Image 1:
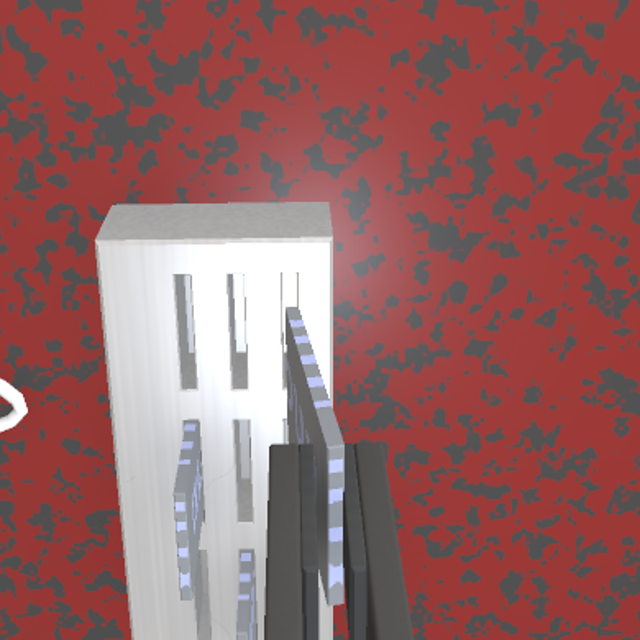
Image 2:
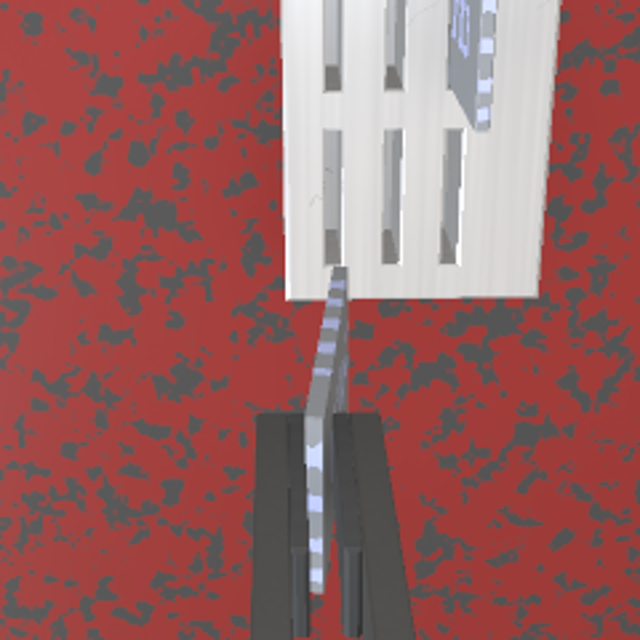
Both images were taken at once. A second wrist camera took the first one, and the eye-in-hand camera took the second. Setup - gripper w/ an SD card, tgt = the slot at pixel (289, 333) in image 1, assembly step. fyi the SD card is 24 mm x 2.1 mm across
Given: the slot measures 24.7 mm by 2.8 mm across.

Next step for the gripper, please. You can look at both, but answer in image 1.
Swing the SD card's back end 9° to the left, pivoting on its leading end. Shift the SD card 9.0 mm away from the viewer. Then slide it straight in.

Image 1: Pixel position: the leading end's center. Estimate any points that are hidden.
(293, 373)

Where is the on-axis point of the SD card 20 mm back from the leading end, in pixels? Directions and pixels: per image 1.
(317, 461)

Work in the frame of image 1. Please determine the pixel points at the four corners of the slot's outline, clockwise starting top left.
(281, 274), (296, 274), (298, 389), (283, 389)

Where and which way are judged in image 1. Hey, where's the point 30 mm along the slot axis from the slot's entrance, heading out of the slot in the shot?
(290, 438)

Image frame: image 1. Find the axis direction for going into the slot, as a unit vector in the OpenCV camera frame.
[0.01, -0.30, 0.95]

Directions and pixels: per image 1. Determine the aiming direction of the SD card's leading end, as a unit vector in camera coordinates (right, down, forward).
[-0.15, -0.30, 0.94]

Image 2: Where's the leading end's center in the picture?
(340, 340)

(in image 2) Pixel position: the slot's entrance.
(333, 200)

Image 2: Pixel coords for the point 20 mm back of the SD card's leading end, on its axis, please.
(326, 435)

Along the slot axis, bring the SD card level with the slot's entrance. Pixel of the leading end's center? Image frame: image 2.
(330, 248)

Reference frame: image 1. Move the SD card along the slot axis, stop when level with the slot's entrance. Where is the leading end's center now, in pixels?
(292, 290)
